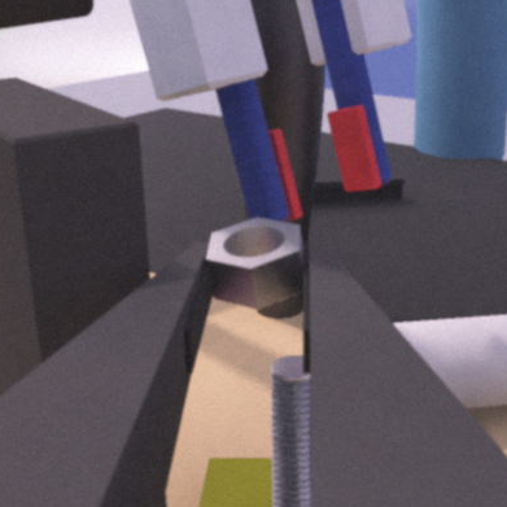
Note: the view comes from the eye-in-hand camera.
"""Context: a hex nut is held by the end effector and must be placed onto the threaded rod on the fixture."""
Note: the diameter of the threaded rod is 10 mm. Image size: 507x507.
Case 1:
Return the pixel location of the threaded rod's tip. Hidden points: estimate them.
(295, 365)
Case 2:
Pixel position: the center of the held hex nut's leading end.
(260, 282)
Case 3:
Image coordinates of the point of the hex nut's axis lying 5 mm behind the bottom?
(256, 258)
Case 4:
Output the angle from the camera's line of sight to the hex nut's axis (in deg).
59°
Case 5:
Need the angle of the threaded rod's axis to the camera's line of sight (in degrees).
61°
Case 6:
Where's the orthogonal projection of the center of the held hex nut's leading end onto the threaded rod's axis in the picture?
(294, 268)
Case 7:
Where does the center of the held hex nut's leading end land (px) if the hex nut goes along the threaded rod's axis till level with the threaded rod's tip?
(262, 382)
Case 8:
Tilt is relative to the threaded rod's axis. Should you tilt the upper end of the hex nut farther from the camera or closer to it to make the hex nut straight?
farther
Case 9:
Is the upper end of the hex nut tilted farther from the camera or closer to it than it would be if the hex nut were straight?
closer
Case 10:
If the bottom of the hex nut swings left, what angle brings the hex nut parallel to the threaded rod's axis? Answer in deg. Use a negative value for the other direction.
7
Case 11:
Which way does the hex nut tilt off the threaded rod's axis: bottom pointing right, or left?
Right
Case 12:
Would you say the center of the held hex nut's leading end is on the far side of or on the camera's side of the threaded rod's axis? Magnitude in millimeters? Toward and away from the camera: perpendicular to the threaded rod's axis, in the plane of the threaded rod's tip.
Camera's side, 6 mm
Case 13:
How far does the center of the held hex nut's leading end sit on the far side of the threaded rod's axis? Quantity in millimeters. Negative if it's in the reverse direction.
-6
